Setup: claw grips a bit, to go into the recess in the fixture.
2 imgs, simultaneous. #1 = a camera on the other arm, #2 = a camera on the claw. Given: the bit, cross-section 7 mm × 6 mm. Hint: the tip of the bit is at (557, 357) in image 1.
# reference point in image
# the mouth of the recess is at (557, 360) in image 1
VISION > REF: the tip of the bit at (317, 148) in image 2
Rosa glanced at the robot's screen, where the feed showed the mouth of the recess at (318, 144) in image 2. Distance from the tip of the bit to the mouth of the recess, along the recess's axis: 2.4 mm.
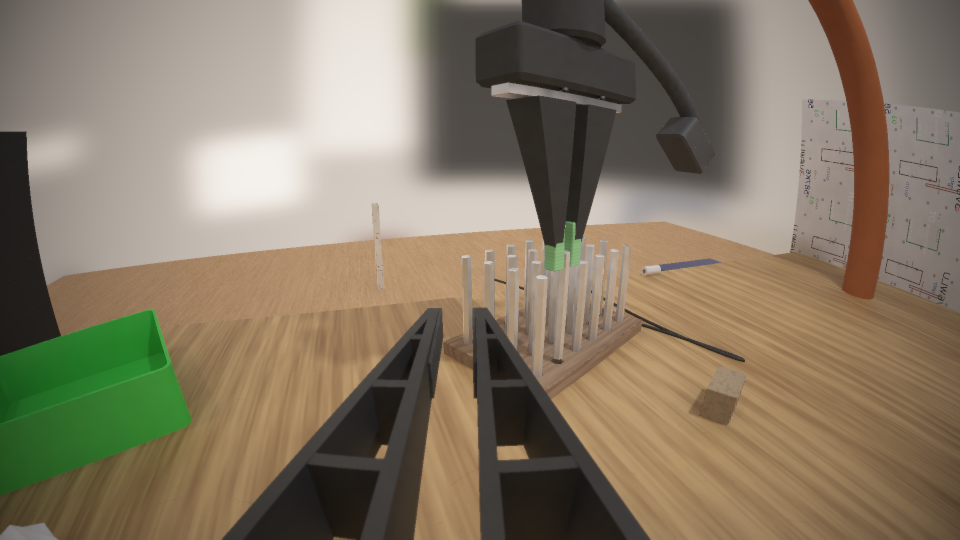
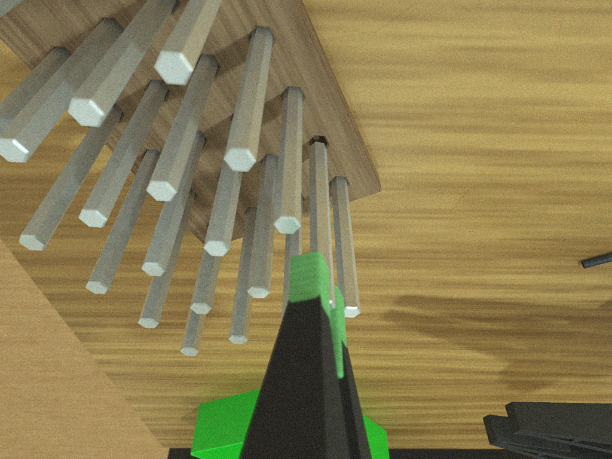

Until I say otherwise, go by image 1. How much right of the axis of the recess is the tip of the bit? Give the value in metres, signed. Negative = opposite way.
-0.0002
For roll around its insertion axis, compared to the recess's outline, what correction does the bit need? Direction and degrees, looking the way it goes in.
Counterclockwise 6°
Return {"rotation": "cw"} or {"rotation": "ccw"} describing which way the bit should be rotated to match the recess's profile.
{"rotation": "ccw"}
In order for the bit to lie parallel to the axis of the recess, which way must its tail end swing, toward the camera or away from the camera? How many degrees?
0°
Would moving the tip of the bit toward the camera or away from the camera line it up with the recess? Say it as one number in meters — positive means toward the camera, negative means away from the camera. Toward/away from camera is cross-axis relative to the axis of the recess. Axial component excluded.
0.0001
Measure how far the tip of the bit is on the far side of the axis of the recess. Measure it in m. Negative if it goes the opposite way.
0.0001
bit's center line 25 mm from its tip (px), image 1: (560, 323)
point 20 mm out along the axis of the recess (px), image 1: (559, 334)
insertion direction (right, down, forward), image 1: [0.01, 0.96, 0.29]
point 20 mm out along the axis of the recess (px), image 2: (319, 176)
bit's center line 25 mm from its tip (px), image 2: (319, 190)
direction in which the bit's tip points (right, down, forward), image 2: [0.00, -0.73, 0.69]
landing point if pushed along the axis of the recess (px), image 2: (317, 144)
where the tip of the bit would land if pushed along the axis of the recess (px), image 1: (557, 360)
